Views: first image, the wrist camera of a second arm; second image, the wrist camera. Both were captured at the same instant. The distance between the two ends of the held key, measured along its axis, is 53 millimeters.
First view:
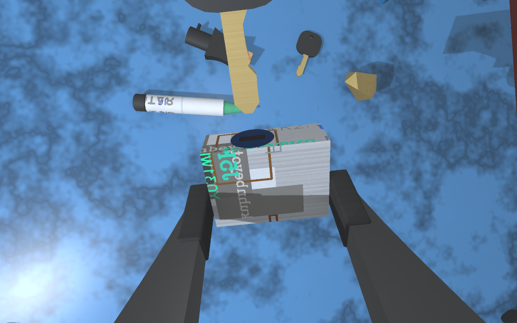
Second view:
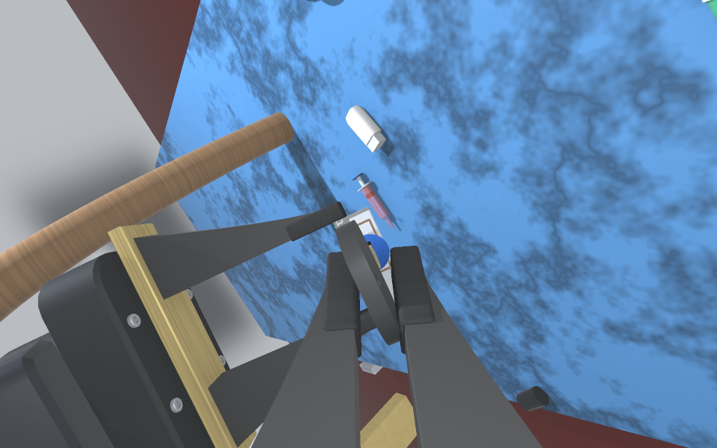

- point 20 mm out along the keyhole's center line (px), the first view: (243, 70)
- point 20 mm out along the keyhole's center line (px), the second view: (374, 259)
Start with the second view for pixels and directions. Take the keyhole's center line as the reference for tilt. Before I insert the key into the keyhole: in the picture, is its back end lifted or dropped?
Dropped
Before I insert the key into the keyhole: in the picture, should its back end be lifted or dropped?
Lifted
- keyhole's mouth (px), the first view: (252, 138)
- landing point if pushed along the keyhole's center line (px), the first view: (252, 138)
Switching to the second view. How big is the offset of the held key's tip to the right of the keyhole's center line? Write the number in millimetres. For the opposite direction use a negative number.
0
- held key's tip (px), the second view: (372, 255)
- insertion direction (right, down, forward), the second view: [-0.04, -0.03, 1.00]
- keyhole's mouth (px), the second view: (370, 253)
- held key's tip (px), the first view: (248, 111)
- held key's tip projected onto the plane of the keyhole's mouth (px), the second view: (370, 253)
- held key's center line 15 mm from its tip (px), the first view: (241, 58)
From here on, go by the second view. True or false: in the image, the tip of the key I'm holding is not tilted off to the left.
True
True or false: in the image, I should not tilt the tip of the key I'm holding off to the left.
False
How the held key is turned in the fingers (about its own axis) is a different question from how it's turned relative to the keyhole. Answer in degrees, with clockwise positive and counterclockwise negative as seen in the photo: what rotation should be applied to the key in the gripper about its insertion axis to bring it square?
+20°
